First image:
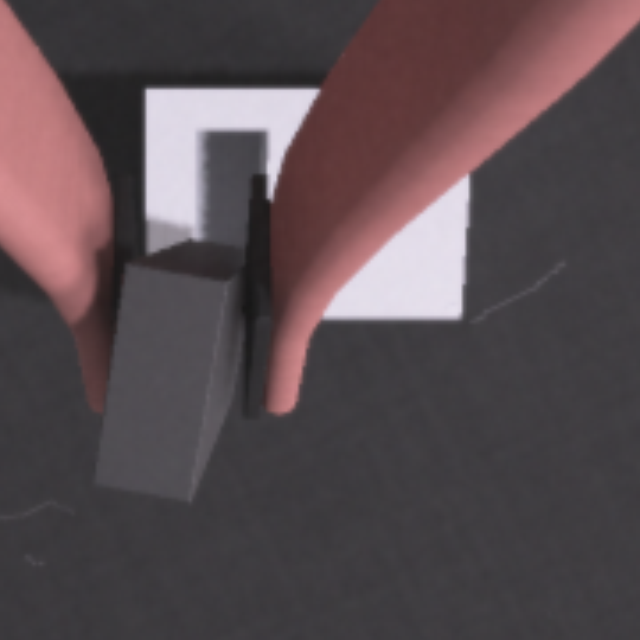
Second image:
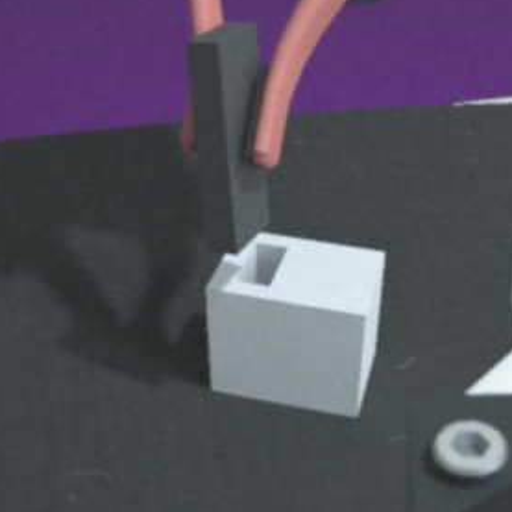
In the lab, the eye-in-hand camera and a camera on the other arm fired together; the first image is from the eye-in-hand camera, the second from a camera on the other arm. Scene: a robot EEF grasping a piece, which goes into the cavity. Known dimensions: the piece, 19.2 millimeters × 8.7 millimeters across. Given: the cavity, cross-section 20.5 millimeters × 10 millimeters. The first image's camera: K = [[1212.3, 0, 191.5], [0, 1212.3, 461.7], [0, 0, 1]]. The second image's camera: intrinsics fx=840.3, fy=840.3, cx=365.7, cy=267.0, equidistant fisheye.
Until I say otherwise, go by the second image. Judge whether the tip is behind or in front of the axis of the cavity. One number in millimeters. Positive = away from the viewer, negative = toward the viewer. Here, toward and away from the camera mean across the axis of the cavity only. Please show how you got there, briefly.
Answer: Tip at (239,237), cavity at (262,263)
Gap along the axis ≈ 16.4 mm
Pushed straight in, it lands at (240,287)
Its miss has a component of 23.8 px toward the viewer
Scale that way ≈ 2.07 px/mm
Offset = 23.8 / 2.07 = 11.5 mm
So: -11.5
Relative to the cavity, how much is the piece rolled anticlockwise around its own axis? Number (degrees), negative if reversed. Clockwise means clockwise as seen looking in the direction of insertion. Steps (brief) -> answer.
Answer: Across its tip, its midline runs from (224,234) to (254,239)
Matched to the cavity, that would run from (223,236) to (255,238)
So it's rolled about 9° clockwise
So: -9
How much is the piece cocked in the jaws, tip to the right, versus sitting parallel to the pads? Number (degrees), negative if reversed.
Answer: 6
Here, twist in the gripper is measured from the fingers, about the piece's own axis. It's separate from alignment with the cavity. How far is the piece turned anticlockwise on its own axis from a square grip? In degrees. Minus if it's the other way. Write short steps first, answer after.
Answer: Across its tip, its midline runs from (224,234) to (254,239)
Square in the fingers, that would run from (223,236) to (255,238)
So it's rolled about 9° clockwise
So: -9
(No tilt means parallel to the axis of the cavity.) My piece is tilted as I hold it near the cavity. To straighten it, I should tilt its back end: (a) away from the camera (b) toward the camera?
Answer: b
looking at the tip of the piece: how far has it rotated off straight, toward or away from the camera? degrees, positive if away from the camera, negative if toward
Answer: -5°
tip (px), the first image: (212,319)
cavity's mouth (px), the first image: (230,206)
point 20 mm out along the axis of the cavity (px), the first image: (235,219)
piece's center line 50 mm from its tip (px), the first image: (165,376)
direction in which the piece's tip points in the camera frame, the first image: [0.10, -0.22, 0.97]
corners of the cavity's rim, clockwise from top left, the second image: (255,242), (288,247), (269,286), (235,280)
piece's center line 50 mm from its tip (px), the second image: (223,52)
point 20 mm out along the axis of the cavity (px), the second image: (262,203)
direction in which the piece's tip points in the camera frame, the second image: [0.01, 0.87, 0.50]
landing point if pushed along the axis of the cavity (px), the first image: (210,299)
